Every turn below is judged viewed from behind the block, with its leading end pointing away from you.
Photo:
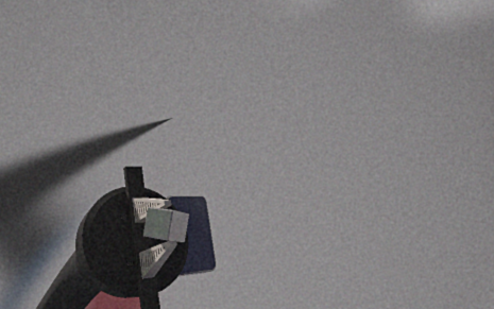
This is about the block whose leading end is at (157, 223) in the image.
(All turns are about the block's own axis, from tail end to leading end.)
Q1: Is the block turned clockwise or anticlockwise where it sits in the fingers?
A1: anticlockwise
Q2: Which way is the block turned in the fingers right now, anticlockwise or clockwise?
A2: anticlockwise
